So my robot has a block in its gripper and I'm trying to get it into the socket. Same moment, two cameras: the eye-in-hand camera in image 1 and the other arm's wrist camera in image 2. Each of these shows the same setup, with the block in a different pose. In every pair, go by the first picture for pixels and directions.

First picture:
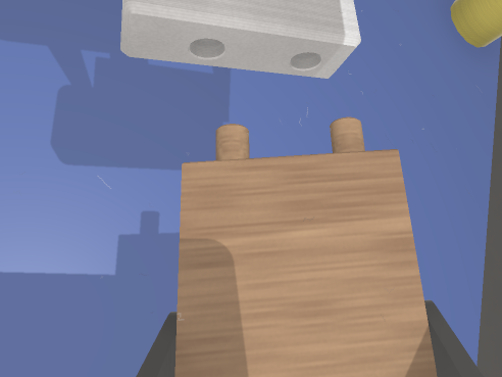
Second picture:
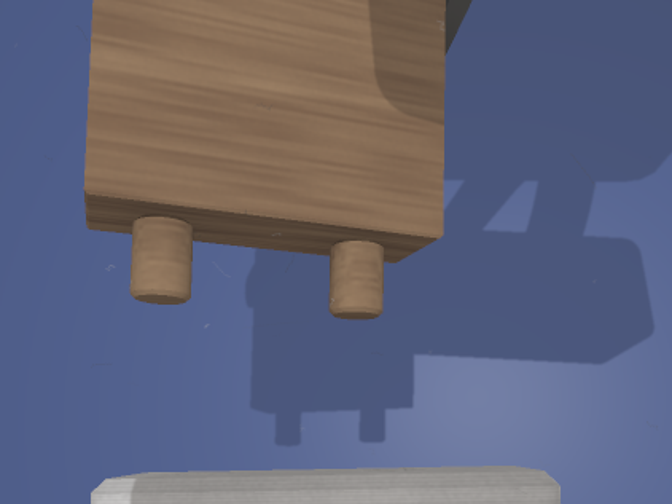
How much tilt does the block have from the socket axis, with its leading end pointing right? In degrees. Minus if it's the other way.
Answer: 2
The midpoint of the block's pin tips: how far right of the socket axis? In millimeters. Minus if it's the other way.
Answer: 6
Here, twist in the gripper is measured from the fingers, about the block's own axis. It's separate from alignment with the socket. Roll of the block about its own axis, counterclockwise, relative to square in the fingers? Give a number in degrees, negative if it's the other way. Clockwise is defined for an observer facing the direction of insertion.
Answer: 0
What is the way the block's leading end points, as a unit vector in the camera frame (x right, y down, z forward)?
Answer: [-0.09, -0.92, 0.38]
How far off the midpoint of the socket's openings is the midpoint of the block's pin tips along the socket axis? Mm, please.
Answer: 24 mm

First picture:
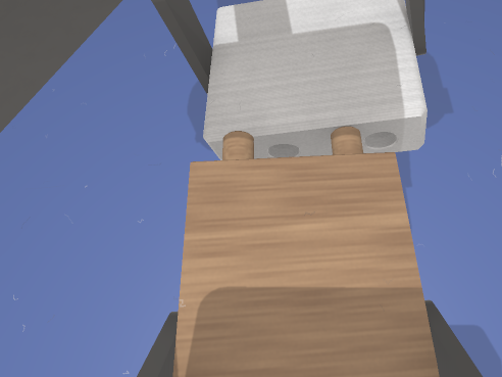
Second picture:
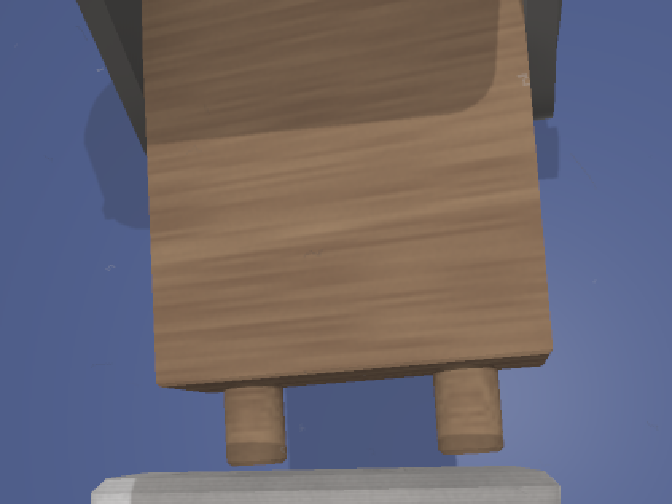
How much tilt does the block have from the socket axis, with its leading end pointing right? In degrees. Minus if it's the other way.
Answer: -2
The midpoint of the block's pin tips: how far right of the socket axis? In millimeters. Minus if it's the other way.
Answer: -11
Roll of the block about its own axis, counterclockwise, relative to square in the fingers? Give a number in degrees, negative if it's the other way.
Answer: 0
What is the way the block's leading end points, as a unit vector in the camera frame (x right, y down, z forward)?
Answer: [-0.08, -0.85, 0.52]
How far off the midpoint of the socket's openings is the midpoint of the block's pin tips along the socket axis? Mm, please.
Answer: 2 mm
